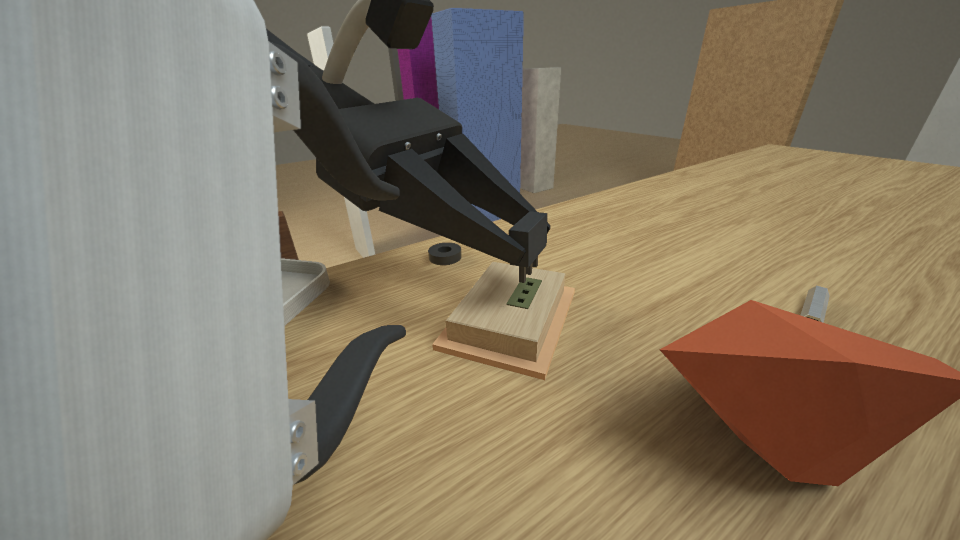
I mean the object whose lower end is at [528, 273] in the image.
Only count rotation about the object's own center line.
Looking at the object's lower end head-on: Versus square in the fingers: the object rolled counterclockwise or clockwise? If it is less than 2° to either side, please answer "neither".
Clockwise

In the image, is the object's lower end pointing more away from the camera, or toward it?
Away
